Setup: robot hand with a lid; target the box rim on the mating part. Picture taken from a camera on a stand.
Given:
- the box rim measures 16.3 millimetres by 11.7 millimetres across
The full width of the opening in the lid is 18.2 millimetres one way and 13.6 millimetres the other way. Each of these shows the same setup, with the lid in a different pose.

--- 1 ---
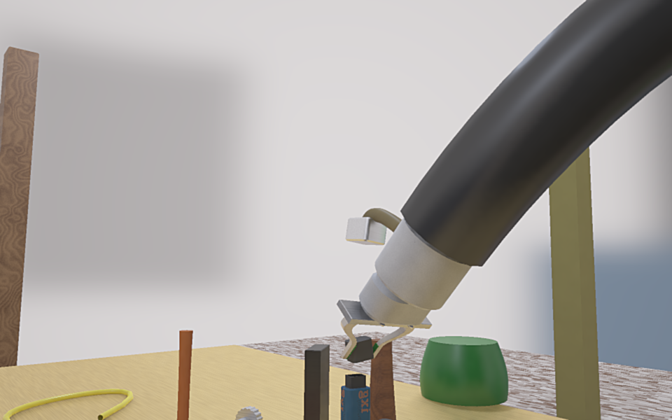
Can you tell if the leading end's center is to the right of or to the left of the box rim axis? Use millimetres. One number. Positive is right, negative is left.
4.3
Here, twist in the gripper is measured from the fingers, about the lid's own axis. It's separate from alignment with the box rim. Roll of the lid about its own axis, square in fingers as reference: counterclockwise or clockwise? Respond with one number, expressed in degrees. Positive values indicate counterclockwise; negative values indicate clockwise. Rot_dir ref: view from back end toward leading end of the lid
-15
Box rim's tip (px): (355, 375)

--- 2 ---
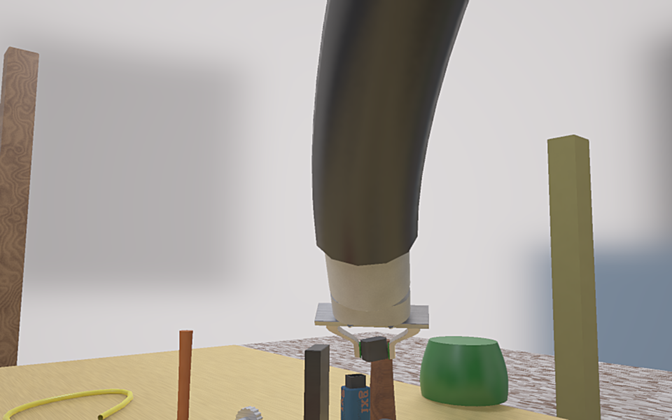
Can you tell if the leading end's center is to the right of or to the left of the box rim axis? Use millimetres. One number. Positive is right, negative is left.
17.6
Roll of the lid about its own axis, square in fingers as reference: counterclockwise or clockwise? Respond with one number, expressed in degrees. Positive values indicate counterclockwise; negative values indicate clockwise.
31
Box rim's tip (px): (355, 375)
